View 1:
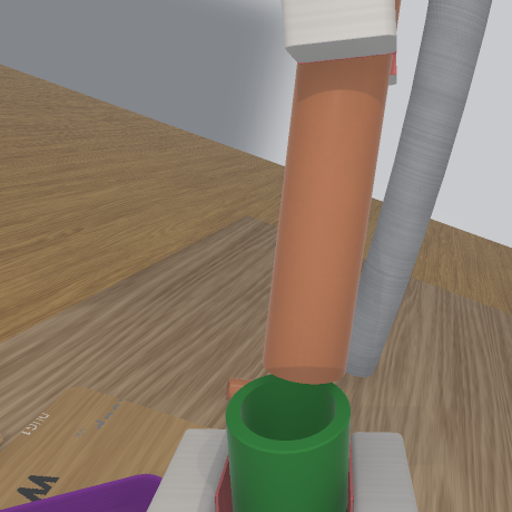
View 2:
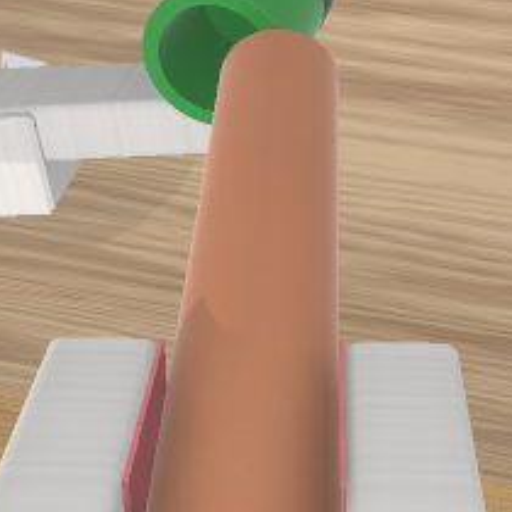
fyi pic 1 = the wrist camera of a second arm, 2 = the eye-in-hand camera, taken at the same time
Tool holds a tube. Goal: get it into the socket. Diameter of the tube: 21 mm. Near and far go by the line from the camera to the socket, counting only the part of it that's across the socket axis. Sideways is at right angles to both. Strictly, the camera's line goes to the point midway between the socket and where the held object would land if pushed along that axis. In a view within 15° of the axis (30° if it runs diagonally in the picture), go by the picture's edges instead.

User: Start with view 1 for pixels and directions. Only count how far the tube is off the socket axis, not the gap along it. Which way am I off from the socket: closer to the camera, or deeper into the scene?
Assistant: Deeper into the scene.
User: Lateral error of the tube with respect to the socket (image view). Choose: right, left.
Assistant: Right
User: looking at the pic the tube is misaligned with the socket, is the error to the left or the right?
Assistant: to the right
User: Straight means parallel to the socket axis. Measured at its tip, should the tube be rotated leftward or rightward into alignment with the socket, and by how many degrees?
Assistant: Rightward, 8°
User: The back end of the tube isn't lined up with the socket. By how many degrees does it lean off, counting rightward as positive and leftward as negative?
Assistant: +8°
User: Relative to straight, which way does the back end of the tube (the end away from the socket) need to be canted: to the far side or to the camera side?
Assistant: Camera side
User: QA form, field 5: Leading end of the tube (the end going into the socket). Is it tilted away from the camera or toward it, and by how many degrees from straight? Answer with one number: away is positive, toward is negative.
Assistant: -11°
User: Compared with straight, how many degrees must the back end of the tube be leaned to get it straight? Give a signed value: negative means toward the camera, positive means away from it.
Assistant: -11°
